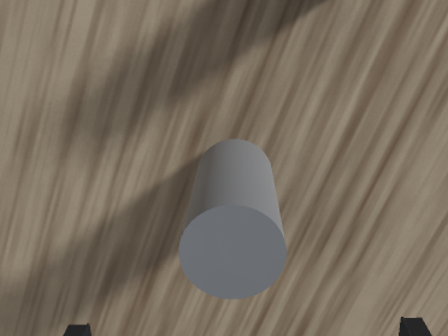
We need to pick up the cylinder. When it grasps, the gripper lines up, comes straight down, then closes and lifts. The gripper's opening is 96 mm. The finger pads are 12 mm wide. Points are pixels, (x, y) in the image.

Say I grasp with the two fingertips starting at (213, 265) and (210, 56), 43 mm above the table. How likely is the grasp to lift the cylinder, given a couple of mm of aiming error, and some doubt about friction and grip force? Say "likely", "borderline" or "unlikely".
borderline
